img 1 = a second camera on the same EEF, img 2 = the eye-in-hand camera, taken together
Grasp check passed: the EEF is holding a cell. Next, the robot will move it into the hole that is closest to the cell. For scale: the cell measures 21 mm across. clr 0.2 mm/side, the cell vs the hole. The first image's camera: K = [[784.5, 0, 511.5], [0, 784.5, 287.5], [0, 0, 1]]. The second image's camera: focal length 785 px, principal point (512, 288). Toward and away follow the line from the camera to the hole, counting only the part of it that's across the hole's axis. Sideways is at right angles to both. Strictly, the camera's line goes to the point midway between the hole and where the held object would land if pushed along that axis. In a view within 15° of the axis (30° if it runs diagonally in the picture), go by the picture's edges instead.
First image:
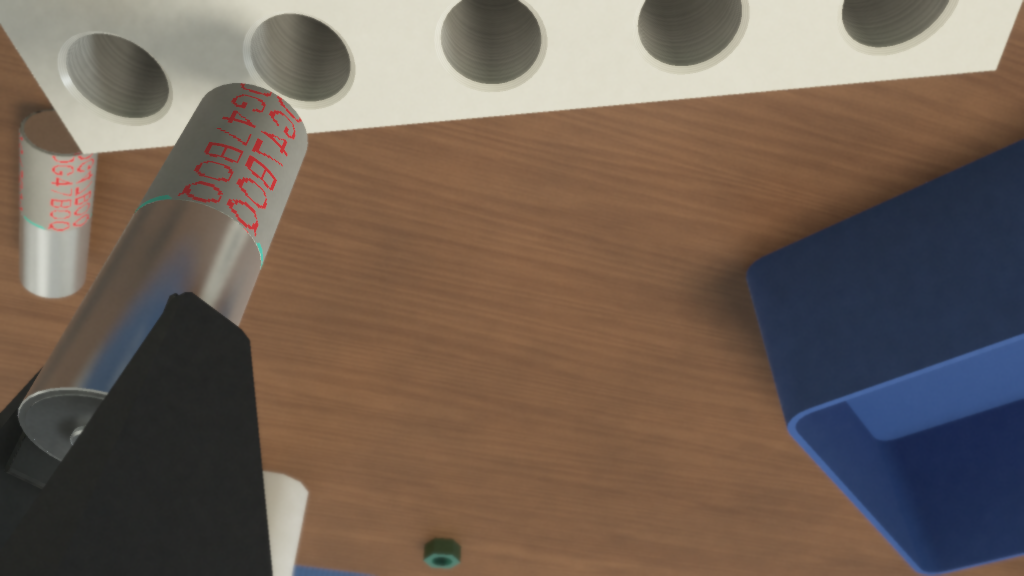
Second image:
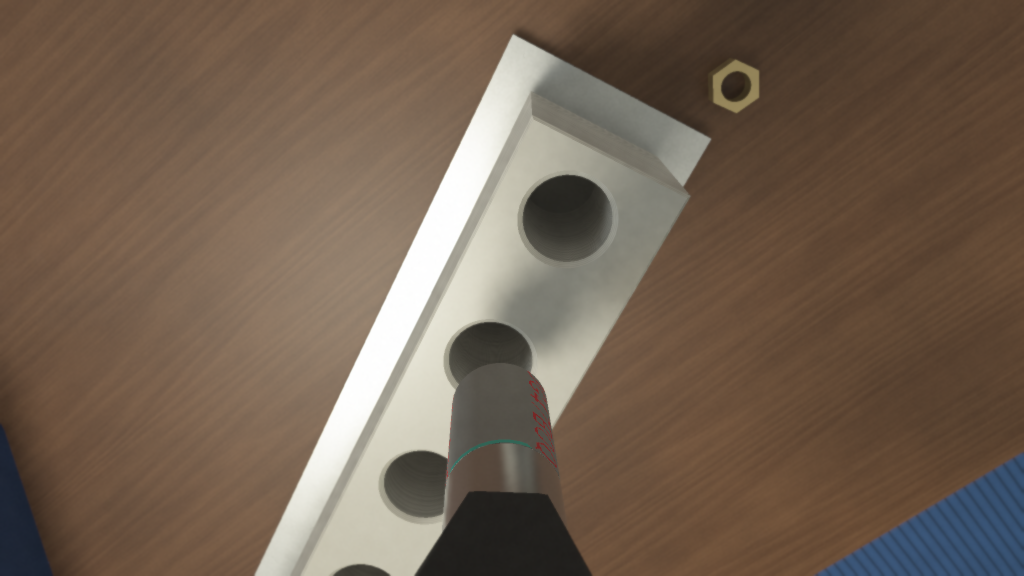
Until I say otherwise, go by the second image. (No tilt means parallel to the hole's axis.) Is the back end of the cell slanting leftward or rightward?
It slants rightward.
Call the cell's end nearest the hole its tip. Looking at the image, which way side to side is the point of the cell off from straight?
Left
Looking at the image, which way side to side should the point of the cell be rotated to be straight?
Right
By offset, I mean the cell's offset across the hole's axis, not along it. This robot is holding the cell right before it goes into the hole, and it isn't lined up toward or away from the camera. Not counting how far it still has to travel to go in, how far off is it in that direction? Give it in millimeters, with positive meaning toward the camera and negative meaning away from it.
+2.5 mm
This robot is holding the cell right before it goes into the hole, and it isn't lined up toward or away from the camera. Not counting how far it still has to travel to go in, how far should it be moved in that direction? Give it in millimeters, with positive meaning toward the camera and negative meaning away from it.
-2.5 mm
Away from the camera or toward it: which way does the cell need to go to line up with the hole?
away
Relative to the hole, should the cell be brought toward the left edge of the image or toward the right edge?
It should be brought toward the left edge.
